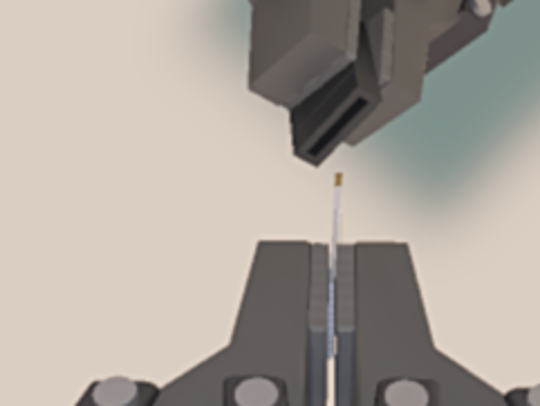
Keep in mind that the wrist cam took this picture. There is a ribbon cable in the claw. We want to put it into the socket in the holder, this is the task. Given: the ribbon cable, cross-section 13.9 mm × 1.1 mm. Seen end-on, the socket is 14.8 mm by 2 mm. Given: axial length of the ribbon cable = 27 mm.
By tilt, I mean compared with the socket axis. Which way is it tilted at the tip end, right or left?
right
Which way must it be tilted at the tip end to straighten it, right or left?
left
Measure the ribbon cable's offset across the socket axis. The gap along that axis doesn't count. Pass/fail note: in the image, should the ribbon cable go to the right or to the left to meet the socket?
To the right
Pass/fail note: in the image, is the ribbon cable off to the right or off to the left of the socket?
Off to the left
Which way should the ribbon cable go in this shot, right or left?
It should go right.
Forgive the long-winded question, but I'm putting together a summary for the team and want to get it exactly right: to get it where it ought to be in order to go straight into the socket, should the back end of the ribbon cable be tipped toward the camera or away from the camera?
Away
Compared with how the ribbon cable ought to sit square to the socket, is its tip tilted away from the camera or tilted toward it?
Away from the camera
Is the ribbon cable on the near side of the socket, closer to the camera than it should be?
No
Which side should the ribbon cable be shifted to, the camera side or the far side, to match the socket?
The camera side, 1.6 mm.
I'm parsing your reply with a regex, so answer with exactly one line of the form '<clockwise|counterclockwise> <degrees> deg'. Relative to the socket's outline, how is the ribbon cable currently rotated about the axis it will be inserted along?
counterclockwise 37.6 deg
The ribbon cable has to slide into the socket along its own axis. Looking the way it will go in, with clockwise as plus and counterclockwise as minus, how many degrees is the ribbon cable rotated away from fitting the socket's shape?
-37.6°
